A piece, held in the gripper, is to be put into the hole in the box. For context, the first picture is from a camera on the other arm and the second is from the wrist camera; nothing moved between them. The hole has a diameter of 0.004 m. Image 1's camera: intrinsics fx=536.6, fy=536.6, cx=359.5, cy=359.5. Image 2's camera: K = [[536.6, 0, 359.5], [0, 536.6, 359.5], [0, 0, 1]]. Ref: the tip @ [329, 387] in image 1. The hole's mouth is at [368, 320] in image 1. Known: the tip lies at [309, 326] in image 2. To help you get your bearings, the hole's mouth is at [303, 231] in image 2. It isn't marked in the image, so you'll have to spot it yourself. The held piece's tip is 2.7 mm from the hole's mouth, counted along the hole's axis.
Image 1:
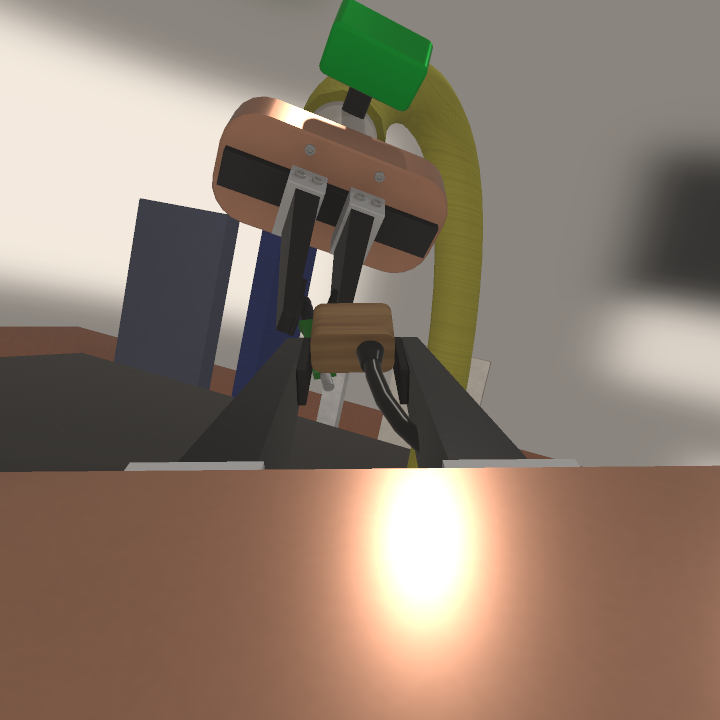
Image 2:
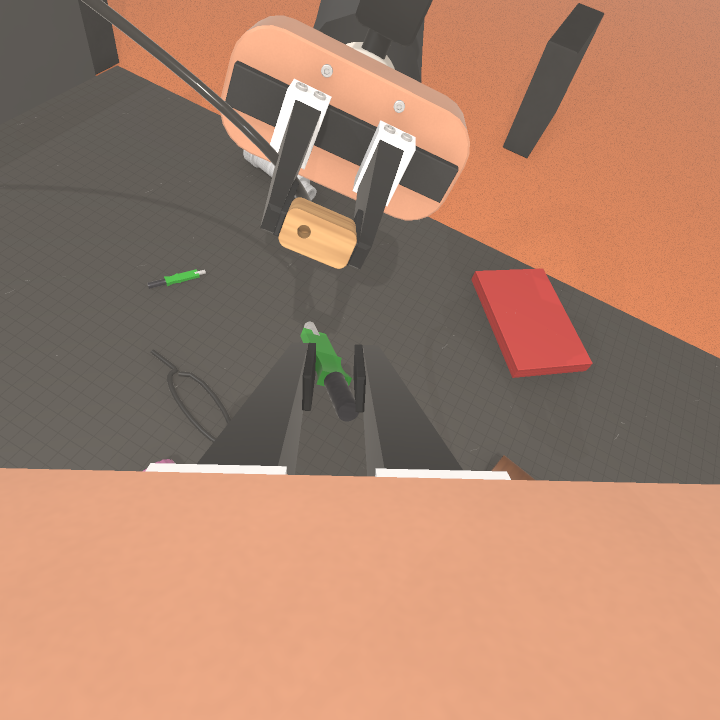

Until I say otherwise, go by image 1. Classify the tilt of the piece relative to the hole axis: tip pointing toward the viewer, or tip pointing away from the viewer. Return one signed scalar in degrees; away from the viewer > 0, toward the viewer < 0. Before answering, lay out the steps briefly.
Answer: Tip at [329, 387]
30 mm back along its center line: [312, 331]
If it were straight, that would be at [331, 336]
The difference has a component of 5.7 px toward the viewer
At about 2.35 px/mm, that's 5.7 / 2.35 = 2.4 mm
Its tail end leans asin(2.4 / 30) = 5° that way, so its tip points away from the viewer
Answer: +5

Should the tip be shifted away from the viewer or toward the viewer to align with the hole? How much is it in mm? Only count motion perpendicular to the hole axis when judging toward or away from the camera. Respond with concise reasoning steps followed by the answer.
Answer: Image 1: tip at [329, 387], hole at [368, 320]
Image 2: tip at [309, 326], hole at [303, 231]
Let g be the gap along the axis, d the offset away from image 1's camera, and s the offset to the right in image 1
s ≈ -11.7 mm
In image 1 it looks -20.6 mm out along the axis: 0.52 g - 0.85 d - 0.06 s = -20.6
In image 2 it looks 27.4 mm out along the axis: 0.26 g + 0.96 d - 0.09 s = 27.4
Solving: g = 2.7 mm, d = 26.7 mm
Answer: Toward, 26.7 mm

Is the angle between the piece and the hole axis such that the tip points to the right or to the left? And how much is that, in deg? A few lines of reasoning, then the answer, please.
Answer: Tip at [329, 387]
30 mm back along its center line: [312, 331]
If it were straight, that would be at [331, 336]
The difference has a component of 19.1 px to the left
At about 2.79 px/mm, that's 19.1 / 2.79 = 6.8 mm
Its tail end leans asin(6.8 / 30) = 13° that way, so its tip points to the right
Answer: Right, 13 degrees

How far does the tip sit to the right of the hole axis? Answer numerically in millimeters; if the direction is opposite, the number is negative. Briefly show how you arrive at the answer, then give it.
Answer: Tip at [329, 387], hole at [368, 320]
Gap along the axis ≈ 2.7 mm
Pushed straight in, it lands at [328, 393]
Its miss has a component of 39.2 px to the left
Scale that way ≈ 3.36 px/mm
Offset = 39.2 / 3.36 = 11.7 mm
Answer: -11.7
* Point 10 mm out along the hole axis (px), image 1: [367, 302]
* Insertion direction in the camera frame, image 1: [0.01, 0.58, -0.82]
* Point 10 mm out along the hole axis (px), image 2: [301, 241]
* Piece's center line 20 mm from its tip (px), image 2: [322, 355]
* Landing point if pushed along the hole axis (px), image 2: [309, 323]
